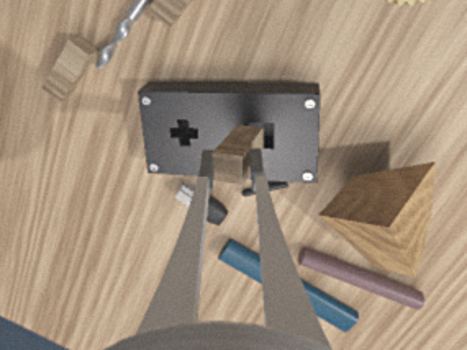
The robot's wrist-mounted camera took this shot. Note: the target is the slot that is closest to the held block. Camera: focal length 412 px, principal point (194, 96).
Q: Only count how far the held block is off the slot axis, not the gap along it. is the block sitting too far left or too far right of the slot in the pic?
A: too far left
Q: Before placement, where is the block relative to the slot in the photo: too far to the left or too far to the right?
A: It's too far to the left.
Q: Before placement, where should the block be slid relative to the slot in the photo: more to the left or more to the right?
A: It should be slid more to the right.
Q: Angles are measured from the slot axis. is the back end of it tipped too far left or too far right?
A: left
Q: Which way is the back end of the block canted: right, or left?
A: It's canted left.
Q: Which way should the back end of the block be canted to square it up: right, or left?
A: It should be canted right.
